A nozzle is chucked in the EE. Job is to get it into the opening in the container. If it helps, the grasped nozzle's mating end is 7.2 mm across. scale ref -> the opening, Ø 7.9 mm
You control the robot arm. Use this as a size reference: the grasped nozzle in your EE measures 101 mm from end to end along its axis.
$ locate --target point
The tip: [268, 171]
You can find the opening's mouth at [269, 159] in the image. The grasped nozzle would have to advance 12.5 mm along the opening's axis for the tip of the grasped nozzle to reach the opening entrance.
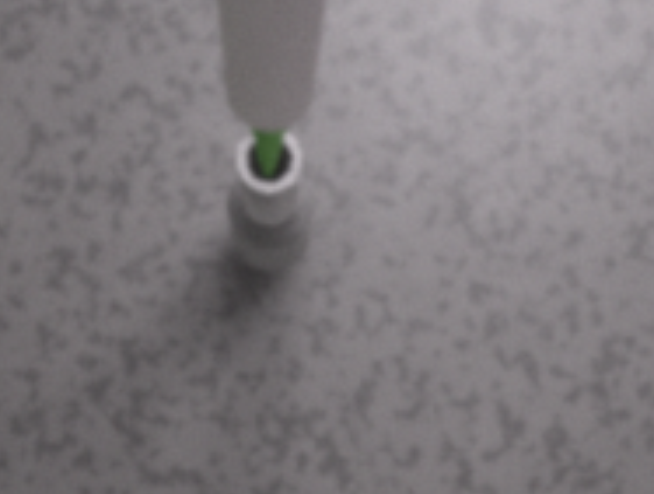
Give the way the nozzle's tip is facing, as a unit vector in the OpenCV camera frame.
[-0.01, 0.05, 1.00]
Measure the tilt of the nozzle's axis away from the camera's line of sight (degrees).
17
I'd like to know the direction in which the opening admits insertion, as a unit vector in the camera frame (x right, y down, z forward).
[0.00, -0.04, 1.00]
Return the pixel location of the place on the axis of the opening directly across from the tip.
[268, 141]
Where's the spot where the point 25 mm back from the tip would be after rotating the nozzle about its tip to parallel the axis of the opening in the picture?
[266, 130]
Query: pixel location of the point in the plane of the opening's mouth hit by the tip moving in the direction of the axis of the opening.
[269, 187]
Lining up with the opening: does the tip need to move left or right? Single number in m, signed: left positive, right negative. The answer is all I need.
-0.0001
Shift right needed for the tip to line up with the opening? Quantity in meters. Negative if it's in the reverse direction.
+0.0001
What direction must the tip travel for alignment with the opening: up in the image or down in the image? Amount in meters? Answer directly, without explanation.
0.0046 m up
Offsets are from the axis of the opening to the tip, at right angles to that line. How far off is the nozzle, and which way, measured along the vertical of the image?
4.6 mm toward the bottom
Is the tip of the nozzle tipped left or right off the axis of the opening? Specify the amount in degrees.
1 deg left
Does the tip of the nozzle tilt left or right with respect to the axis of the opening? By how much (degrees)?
1 deg left
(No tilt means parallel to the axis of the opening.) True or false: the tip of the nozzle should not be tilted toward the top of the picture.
False
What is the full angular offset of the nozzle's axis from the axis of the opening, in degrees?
5
